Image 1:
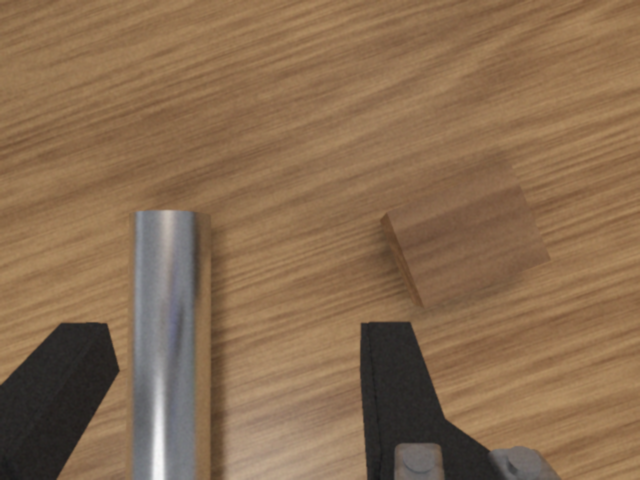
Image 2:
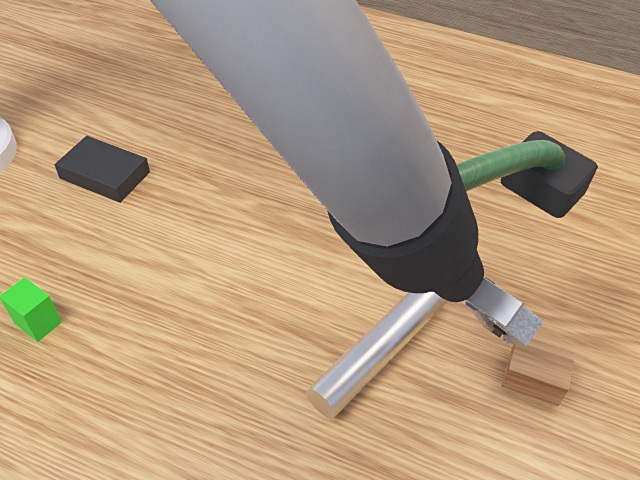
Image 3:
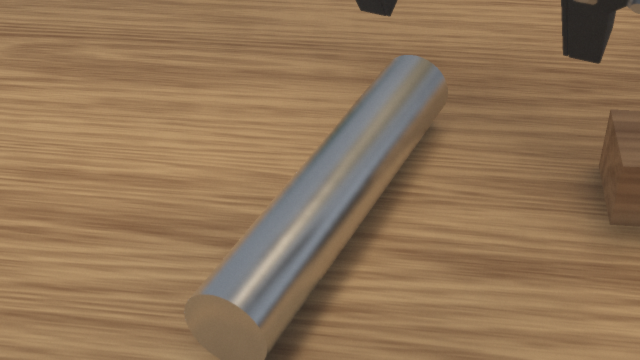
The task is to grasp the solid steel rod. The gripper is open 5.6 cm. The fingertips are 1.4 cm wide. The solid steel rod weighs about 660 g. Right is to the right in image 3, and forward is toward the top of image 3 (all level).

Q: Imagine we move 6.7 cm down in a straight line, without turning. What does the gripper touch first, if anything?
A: The solid steel rod
